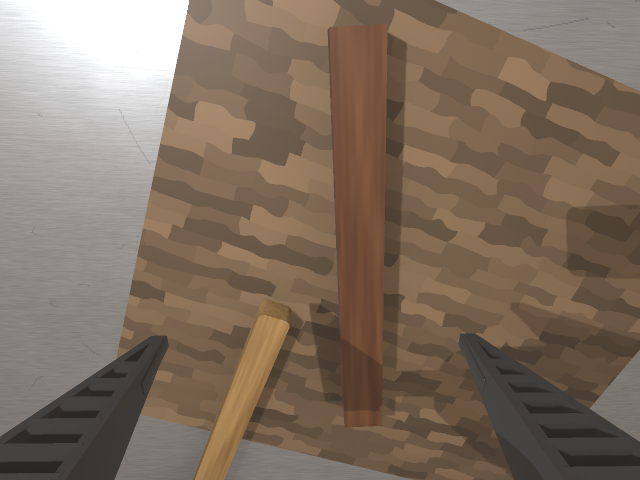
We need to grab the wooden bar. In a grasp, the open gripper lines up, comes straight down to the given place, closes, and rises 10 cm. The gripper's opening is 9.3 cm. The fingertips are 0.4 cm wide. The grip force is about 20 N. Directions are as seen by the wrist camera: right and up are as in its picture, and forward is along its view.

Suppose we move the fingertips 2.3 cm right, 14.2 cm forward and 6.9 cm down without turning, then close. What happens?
It's held firmly, and lifts cleanly.

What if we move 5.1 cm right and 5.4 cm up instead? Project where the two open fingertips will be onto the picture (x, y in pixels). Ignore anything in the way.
(327, 171) and (616, 171)

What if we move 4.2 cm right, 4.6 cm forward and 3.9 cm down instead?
(306, 405) and (520, 403)

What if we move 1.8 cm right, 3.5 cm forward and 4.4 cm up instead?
(244, 211) and (474, 210)

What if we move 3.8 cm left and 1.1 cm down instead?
(48, 375) and (341, 373)

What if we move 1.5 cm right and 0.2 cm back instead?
(212, 342) and (506, 340)
